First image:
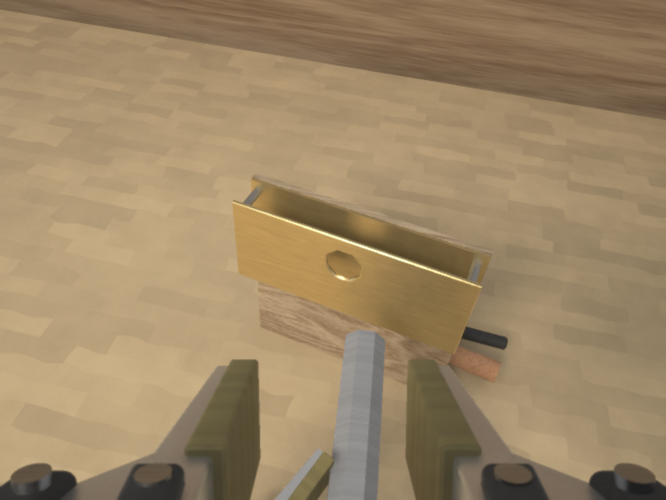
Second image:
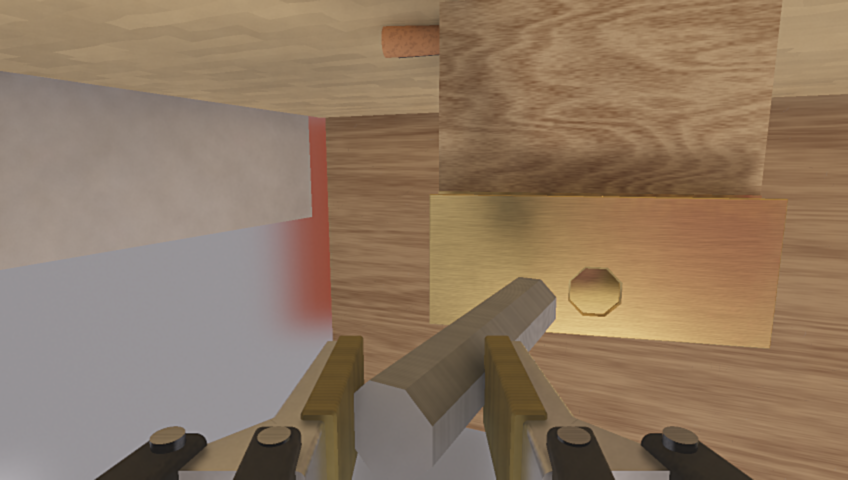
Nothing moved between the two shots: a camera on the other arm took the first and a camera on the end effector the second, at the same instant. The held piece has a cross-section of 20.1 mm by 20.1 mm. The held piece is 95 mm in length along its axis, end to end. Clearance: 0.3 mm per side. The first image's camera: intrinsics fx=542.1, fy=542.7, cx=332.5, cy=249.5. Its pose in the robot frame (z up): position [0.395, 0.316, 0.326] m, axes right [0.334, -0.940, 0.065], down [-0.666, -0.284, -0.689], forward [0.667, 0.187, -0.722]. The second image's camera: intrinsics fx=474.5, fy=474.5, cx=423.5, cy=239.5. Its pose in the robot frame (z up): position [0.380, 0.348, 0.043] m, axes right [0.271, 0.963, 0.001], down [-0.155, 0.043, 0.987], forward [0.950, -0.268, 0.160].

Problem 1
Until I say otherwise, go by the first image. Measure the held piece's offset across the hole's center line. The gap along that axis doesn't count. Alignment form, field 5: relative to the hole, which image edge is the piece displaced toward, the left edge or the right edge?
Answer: Right edge
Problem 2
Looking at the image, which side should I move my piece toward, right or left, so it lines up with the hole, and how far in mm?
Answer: Left, 28.7 mm
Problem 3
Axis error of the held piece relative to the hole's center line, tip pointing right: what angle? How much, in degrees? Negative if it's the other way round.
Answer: -16
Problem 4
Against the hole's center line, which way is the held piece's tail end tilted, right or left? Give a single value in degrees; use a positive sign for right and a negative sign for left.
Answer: 16
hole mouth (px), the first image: [343, 266]
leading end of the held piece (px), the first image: [364, 342]
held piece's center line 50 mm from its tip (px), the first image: [357, 434]
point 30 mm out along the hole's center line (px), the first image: [322, 304]
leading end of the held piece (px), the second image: [528, 304]
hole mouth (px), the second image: [594, 291]
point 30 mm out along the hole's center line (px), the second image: [605, 312]
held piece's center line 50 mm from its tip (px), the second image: [476, 351]
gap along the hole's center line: 39.8 mm
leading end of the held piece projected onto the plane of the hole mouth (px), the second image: [529, 279]
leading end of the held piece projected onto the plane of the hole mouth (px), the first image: [389, 288]
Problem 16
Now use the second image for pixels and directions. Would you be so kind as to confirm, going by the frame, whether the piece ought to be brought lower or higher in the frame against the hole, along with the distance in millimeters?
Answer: Lower, 4.3 mm
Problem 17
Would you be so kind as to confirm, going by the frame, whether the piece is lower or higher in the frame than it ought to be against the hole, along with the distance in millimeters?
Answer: Higher, 4.3 mm
